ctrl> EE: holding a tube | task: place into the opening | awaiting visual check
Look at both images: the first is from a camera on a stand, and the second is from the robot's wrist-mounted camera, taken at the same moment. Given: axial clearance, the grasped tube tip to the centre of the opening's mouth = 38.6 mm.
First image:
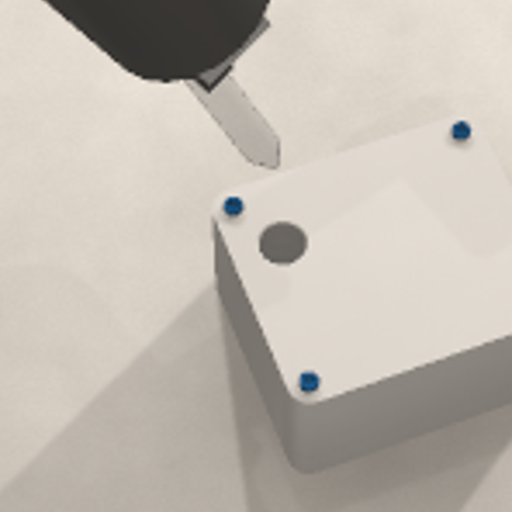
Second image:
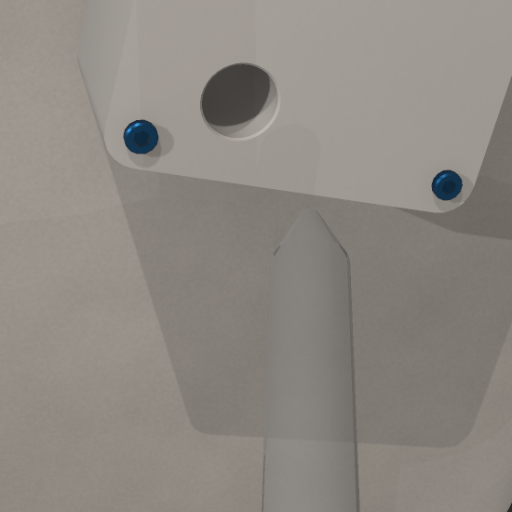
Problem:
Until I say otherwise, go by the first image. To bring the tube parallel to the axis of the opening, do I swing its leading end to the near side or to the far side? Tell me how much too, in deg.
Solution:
3° to the far side

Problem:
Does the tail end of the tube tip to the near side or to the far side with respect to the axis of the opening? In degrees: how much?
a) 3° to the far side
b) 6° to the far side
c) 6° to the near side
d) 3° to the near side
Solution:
a

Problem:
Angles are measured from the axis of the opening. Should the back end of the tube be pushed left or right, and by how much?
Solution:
Right, 24°

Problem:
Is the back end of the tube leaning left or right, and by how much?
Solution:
Left, 24°

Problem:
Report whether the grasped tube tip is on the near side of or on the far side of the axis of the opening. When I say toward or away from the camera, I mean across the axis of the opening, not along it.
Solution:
Near side

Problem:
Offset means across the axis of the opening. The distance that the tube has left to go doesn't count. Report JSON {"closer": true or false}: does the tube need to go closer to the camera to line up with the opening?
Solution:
{"closer": false}
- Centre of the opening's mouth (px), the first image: [282, 243]
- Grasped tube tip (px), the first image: [276, 165]
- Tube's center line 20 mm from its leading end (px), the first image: [241, 121]
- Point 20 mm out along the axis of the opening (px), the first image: [282, 202]
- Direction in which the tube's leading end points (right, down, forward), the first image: [0.39, 0.54, 0.74]
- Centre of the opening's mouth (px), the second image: [240, 102]
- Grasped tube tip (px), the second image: [310, 215]
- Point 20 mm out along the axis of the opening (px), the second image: [274, 149]
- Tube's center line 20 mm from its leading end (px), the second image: [310, 338]
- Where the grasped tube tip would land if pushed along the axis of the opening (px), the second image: [239, 111]
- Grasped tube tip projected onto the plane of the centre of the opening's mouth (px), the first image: [277, 245]

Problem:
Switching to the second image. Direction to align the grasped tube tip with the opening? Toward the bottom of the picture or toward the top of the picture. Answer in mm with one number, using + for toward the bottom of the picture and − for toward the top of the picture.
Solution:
-1

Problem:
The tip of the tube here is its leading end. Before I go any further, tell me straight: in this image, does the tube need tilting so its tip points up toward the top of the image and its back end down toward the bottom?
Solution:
No

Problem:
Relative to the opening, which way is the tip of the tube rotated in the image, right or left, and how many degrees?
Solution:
Right, 16 degrees

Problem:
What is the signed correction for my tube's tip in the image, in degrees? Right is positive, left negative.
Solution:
-16°
